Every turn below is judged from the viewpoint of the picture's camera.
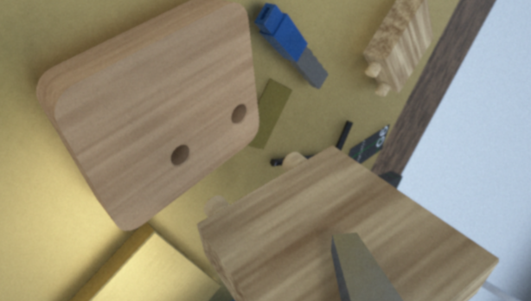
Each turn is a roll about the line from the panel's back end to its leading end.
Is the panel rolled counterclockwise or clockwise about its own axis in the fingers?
clockwise
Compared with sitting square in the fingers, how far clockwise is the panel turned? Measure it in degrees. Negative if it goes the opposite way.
2
